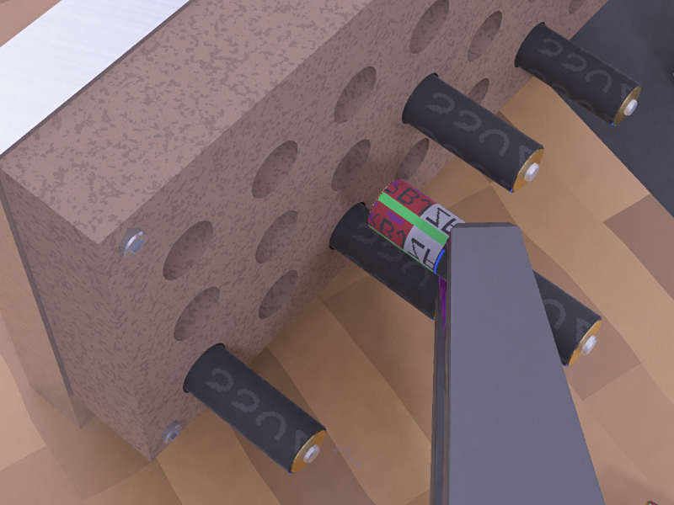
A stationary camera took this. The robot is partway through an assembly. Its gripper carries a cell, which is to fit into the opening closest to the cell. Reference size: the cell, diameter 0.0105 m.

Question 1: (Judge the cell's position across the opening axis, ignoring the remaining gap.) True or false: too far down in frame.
True
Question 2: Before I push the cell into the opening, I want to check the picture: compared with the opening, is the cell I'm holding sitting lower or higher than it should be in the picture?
lower
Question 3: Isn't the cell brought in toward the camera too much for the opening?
Yes
